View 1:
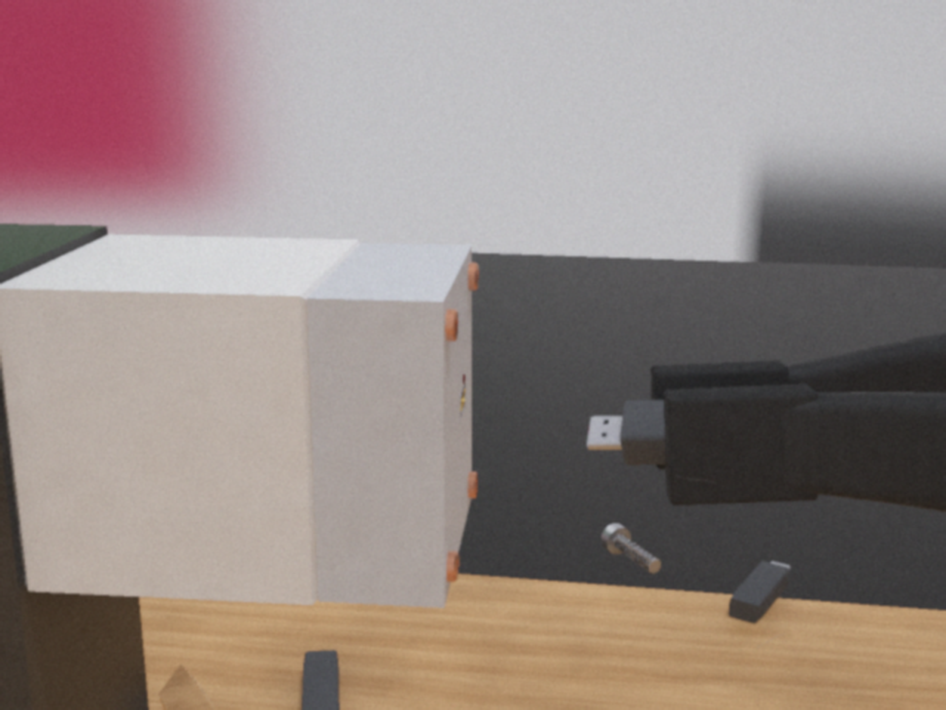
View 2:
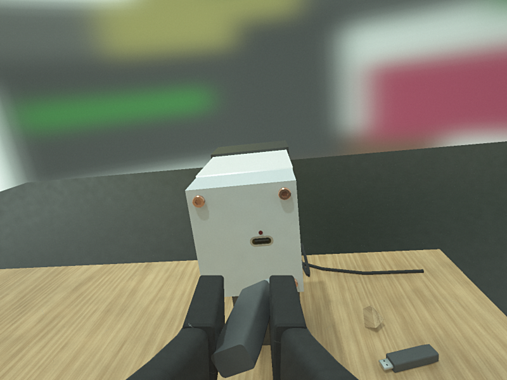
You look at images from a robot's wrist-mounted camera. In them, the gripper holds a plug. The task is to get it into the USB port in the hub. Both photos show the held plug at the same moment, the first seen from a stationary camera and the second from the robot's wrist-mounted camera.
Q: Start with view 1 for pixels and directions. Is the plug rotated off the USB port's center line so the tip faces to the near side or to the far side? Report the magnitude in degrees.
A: 11 degrees to the far side
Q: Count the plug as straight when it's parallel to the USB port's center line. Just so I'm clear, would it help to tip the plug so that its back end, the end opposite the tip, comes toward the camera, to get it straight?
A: No
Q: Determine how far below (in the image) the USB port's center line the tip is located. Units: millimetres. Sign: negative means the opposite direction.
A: 5.7
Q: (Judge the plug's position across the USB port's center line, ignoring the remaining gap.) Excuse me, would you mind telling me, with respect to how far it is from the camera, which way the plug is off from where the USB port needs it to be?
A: Too far from the camera
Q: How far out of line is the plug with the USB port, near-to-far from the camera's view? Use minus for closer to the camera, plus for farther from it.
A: +2.0 mm
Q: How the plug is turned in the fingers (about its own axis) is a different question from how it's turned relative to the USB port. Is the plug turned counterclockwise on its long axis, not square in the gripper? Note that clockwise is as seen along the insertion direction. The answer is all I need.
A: yes
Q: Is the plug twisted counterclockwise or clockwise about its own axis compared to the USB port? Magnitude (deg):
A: 24 degrees counterclockwise
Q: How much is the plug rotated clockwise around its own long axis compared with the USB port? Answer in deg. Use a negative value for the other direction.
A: -24
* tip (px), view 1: (589, 433)
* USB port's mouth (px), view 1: (462, 400)
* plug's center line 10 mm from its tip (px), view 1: (639, 432)
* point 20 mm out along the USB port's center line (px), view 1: (563, 403)
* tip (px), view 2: (262, 283)
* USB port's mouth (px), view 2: (261, 241)
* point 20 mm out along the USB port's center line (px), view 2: (260, 263)
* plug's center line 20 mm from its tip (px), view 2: (250, 313)
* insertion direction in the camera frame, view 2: [0.04, -0.29, 0.96]
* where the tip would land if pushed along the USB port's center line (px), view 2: (263, 252)
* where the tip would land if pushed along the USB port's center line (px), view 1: (462, 428)
